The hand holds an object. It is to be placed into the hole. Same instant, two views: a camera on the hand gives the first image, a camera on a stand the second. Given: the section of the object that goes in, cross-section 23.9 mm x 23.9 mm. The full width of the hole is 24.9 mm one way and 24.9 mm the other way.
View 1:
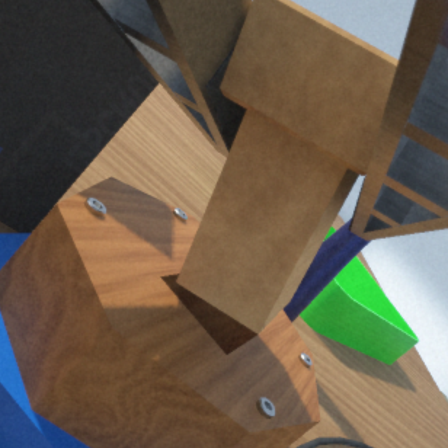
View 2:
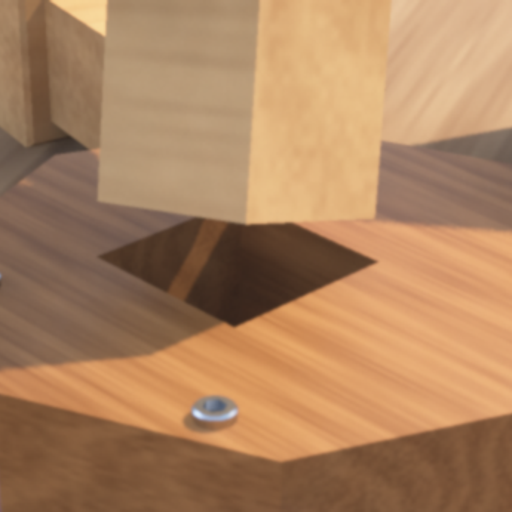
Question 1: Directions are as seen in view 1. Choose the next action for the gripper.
Swing the object's back end 18.2° down in the image and 9.7° away from the camera, pivoting on its tip. Twist it 4.1° clockwise, as seen from its back end. Move the object 1.2 mm up in the image and 0.8 mm toward the camera. Then slide it straight in.
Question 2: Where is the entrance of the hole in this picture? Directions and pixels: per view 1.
(214, 307)
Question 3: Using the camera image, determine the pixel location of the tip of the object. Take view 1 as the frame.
(237, 292)
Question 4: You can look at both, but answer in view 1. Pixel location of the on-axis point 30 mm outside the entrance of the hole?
(295, 231)
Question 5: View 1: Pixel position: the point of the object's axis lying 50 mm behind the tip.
(325, 111)
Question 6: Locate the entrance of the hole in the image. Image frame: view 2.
(238, 259)
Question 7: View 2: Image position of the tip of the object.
(237, 209)
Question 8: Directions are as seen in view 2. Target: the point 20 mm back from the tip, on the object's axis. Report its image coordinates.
(247, 42)
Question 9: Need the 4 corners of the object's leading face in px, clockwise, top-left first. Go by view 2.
(97, 201), (229, 197), (374, 218), (246, 223)
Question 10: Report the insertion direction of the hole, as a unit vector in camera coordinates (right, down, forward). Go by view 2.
[-0.03, 0.84, 0.54]
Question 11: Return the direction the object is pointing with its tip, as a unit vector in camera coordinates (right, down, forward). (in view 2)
[-0.07, 0.97, 0.21]
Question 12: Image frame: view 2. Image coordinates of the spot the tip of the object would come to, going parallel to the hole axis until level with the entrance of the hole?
(237, 264)
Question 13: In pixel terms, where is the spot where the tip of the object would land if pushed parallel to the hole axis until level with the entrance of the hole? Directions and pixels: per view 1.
(218, 310)
